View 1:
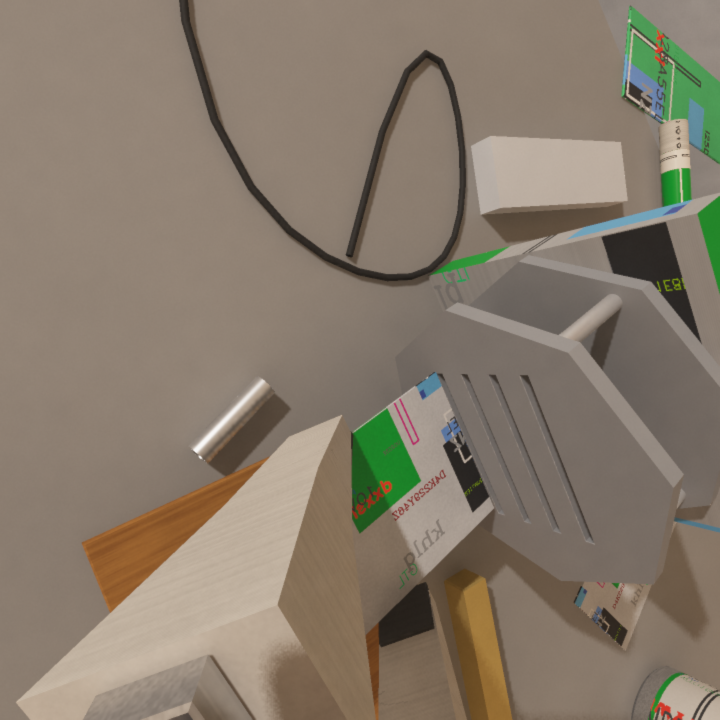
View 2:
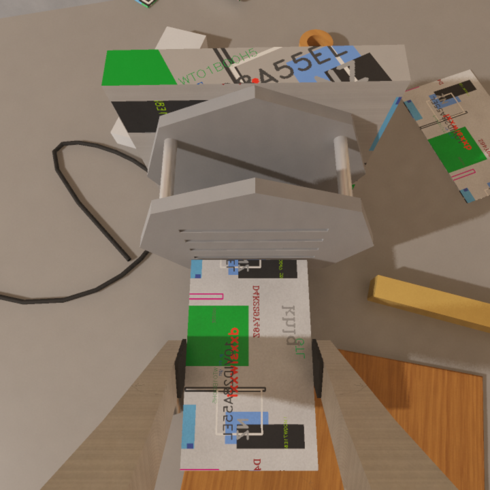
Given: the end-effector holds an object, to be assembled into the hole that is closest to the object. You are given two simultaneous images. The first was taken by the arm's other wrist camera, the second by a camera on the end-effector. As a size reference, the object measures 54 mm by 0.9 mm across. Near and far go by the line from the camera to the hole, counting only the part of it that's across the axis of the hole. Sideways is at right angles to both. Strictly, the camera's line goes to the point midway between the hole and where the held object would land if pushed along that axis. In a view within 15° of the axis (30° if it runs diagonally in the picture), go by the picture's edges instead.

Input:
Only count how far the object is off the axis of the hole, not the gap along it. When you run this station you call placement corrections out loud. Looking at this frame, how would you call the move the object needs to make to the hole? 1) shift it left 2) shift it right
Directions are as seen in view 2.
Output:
2
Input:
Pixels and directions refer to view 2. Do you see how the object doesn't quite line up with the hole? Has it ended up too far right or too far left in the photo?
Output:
It's ended up too far left.
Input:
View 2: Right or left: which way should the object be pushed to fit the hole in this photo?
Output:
It should be pushed to the right.
